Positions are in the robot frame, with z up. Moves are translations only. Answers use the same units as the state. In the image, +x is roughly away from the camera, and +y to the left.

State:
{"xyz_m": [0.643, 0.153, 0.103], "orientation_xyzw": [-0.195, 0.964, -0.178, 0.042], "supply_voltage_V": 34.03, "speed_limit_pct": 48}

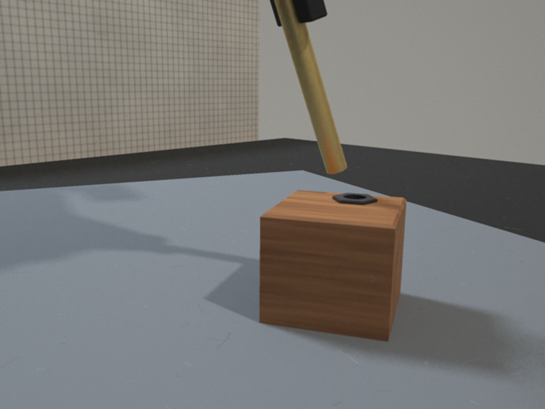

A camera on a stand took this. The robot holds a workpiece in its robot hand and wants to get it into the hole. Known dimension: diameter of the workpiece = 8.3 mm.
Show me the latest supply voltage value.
34.03 V
